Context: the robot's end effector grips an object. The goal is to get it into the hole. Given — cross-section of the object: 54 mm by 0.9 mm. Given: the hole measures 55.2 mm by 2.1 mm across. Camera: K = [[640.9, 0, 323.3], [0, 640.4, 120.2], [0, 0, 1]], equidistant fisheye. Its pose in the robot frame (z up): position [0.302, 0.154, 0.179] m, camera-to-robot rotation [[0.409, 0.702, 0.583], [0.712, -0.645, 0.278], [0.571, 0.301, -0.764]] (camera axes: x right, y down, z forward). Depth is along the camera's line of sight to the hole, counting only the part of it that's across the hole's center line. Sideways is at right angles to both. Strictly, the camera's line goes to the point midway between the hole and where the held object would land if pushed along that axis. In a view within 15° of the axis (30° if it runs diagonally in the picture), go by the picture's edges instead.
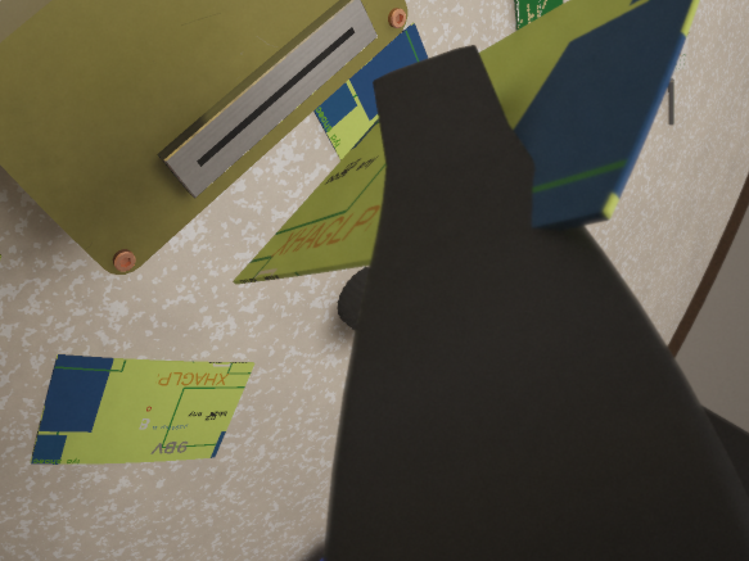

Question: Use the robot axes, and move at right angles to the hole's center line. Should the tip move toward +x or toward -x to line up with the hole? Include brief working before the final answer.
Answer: Move toward the bottom of the picture ≈ -13.3 mm, along [0.37, -0.93, 0.00]
Move away from the viewer ≈ 7.6 mm, along [0.93, 0.37, 0.00]
x: -13.3 × 0.37 + 7.6 × 0.93 = 2.1 mm
So: +x

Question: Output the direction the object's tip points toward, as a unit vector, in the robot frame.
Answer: [0.52, -0.24, -0.82]

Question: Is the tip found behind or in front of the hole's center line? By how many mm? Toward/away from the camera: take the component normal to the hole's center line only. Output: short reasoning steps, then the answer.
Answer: Tip at (320, 186), hole at (279, 93)
Gap along the axis ≈ 39.5 mm
Pushed straight in, it lands at (231, 126)
Its miss has a component of 24.7 px toward the viewer
Scale that way ≈ 3.23 px/mm
Offset = 24.7 / 3.23 = 7.6 mm
So: In front, 7.6 mm

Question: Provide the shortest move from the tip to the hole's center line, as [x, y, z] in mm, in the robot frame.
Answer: [2.1, 15.2, 0.0]

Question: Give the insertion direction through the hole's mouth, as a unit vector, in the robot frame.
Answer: [0.00, 0.00, -1.00]

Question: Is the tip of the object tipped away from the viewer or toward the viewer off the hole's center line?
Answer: Away

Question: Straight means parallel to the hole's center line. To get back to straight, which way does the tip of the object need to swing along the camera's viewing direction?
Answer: Toward the camera

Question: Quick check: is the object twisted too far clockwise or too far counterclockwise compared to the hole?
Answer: clockwise

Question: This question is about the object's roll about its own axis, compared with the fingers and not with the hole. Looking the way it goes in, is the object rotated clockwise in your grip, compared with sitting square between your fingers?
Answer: Yes

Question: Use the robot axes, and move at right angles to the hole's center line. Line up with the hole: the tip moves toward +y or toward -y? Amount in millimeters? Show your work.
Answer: Move toward the bottom of the picture ≈ -13.3 mm, along [0.37, -0.93, 0.00]
Move away from the viewer ≈ 7.6 mm, along [0.93, 0.37, 0.00]
y: -13.3 × -0.93 + 7.6 × 0.37 = 15.2 mm
So: +y, 15.2 mm

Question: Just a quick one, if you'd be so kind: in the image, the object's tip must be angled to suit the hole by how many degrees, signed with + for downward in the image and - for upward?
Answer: -25°

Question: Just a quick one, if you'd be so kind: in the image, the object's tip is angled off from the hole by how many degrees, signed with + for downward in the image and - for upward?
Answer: +25°
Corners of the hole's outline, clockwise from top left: (197, 160), (351, 27), (354, 33), (201, 166)
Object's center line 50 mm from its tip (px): (475, 117)
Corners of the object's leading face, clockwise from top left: (388, 106), (390, 109), (240, 279), (237, 276)
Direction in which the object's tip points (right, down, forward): [-0.43, 0.27, 0.86]
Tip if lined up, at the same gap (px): (376, 144)
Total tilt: 35°
